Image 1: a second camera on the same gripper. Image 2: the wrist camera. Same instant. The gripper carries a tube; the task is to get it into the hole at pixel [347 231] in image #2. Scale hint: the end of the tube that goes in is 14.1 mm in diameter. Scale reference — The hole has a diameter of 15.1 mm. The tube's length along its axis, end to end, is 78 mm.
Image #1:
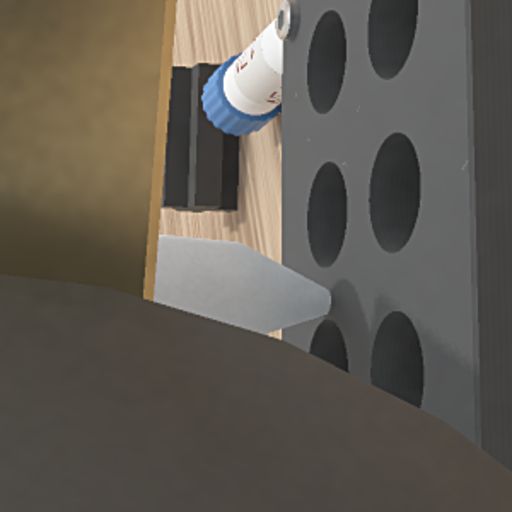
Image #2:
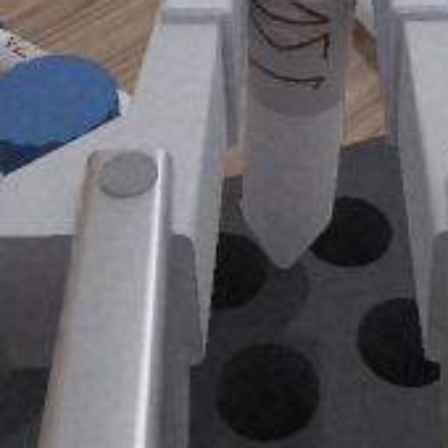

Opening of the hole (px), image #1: (326, 214)
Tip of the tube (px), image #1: (325, 301)
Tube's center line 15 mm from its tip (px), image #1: (218, 291)
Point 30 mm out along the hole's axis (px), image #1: (114, 201)
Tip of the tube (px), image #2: (283, 259)
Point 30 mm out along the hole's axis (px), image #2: (356, 96)
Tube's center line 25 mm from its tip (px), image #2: (291, 149)
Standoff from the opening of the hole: 1.1 mm
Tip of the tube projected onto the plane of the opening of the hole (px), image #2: (283, 263)
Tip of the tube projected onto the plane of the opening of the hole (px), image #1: (333, 302)
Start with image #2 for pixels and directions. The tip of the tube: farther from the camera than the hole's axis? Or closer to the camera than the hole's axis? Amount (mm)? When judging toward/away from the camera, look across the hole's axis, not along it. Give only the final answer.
7.3 mm closer
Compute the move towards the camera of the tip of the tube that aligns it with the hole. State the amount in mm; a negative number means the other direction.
-7.3
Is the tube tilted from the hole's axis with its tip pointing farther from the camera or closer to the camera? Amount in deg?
1 deg farther
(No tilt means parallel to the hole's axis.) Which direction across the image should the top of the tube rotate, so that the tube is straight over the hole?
Left
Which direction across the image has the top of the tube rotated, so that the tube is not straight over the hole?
Right
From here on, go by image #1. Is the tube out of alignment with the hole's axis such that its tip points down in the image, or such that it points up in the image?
Down
